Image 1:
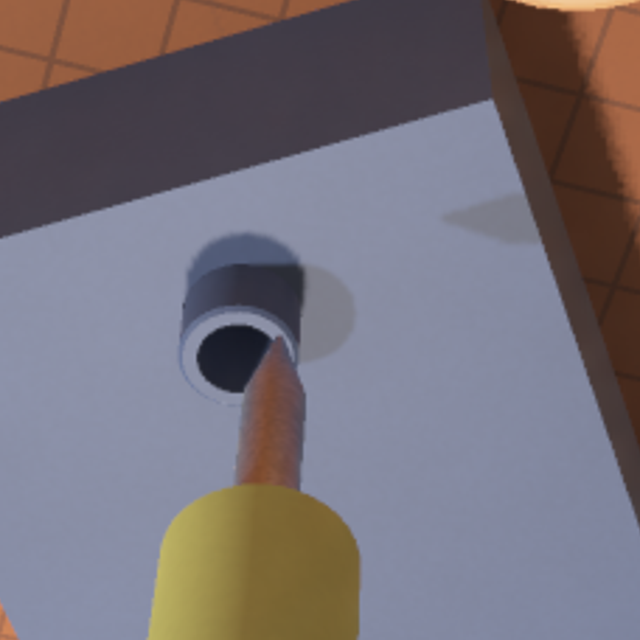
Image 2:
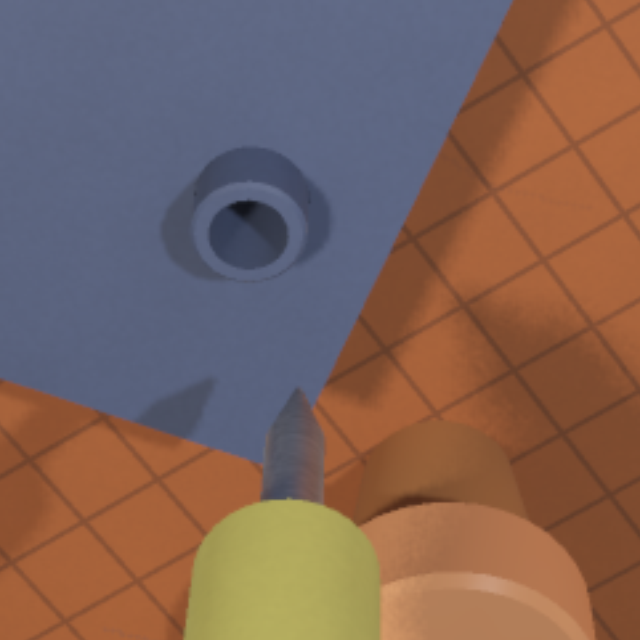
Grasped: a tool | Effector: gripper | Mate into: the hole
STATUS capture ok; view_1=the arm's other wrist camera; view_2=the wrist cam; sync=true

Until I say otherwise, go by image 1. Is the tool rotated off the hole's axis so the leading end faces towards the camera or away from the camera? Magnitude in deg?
Towards, 2 deg
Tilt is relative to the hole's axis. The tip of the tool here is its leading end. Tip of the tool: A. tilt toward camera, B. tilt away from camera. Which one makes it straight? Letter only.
B
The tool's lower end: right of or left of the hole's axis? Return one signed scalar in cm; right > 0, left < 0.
0.32
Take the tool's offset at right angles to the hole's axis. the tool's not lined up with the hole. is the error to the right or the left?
to the right
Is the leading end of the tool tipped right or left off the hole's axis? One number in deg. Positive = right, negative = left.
1
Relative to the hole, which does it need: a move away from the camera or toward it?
away
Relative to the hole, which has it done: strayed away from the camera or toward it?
toward
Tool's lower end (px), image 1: [279, 338]
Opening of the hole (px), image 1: [238, 359]
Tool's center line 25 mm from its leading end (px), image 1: [259, 577]
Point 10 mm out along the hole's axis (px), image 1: [232, 437]
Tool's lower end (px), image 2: [298, 391]
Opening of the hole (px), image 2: [248, 235]
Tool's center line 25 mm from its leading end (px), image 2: [285, 590]
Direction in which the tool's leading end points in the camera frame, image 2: [-0.02, -0.32, 0.95]
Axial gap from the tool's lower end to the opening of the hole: 0.98 cm
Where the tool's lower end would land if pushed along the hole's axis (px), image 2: [301, 322]
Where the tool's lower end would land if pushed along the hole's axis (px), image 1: [283, 265]
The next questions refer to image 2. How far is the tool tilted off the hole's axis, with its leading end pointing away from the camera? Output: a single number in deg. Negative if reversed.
3
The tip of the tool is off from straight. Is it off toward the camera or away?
away
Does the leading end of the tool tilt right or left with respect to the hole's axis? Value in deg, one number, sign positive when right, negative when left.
1
